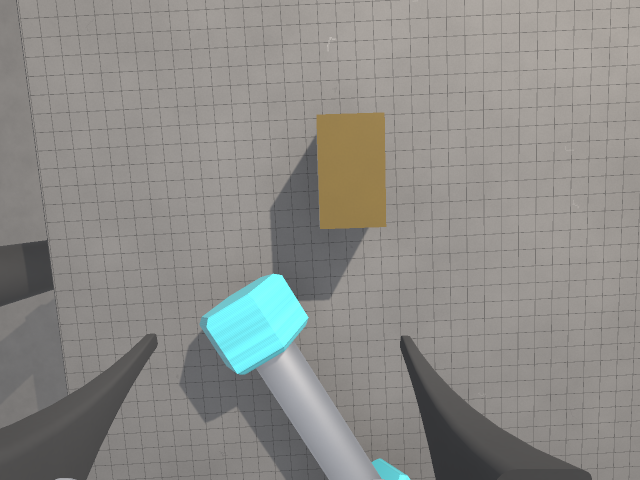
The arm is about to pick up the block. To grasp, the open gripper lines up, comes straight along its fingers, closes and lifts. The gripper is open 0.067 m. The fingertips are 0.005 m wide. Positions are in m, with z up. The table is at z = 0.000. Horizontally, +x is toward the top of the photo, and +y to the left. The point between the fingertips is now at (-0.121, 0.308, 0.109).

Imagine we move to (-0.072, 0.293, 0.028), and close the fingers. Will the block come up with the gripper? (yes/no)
yes
